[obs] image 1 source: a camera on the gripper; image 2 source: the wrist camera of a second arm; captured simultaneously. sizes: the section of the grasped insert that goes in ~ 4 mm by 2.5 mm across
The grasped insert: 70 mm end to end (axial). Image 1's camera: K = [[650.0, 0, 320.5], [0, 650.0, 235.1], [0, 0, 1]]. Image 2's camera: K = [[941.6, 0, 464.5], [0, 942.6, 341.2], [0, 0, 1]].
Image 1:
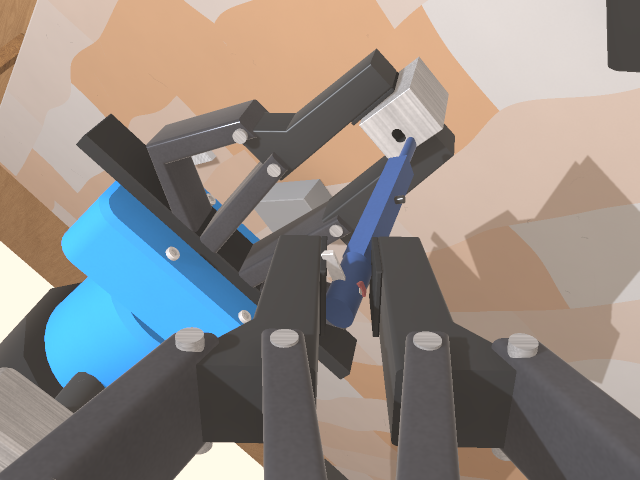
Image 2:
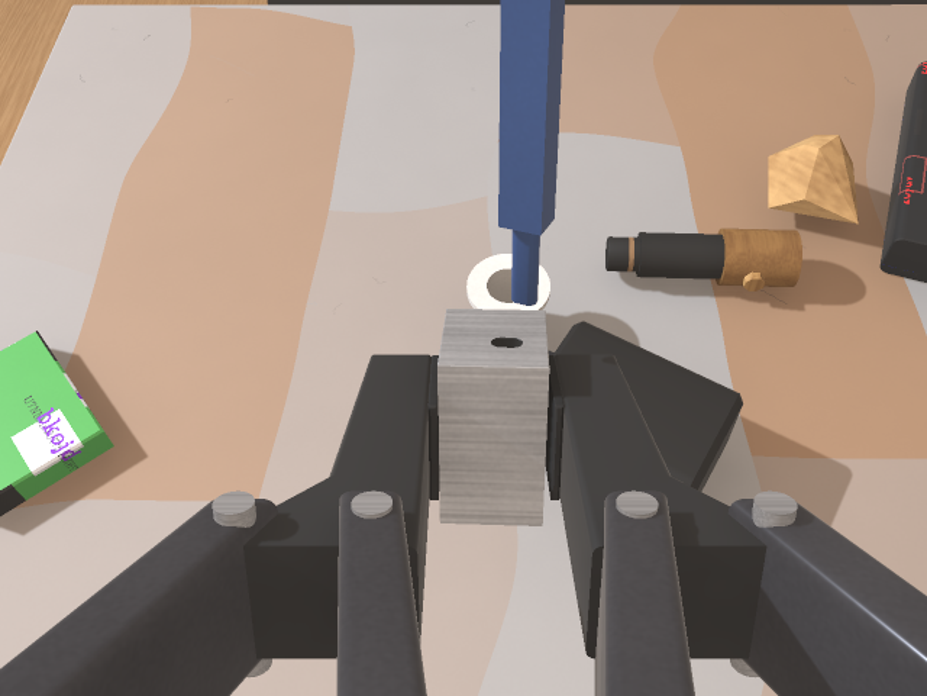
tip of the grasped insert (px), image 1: (411, 142)
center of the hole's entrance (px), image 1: (398, 135)
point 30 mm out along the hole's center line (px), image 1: (384, 185)
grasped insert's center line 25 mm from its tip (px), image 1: (390, 191)
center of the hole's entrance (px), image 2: (506, 342)
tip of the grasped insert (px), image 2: (524, 300)
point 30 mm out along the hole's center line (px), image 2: (511, 137)
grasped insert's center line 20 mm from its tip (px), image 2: (528, 174)
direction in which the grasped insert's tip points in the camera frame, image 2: [0.01, 0.82, 0.57]
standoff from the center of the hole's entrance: 5.1 mm
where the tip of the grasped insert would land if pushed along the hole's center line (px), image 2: (523, 331)
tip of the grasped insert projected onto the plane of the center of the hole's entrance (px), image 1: (413, 135)
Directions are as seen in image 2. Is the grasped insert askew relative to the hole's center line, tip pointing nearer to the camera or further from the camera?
further
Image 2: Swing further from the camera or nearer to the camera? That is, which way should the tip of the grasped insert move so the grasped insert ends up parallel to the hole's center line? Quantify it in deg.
8° nearer
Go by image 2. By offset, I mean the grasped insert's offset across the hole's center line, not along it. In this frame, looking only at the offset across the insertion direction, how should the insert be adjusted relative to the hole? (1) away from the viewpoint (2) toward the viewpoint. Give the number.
2
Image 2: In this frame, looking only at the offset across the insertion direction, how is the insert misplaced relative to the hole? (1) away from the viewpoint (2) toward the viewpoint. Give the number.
1
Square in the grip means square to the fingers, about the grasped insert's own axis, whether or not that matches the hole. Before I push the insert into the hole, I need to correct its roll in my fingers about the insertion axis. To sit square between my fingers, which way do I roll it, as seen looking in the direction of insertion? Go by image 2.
Clockwise
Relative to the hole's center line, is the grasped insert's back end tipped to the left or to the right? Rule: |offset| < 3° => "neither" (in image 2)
neither
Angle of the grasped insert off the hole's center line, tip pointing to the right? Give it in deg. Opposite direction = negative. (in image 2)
0
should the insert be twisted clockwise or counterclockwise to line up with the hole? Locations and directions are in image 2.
counterclockwise
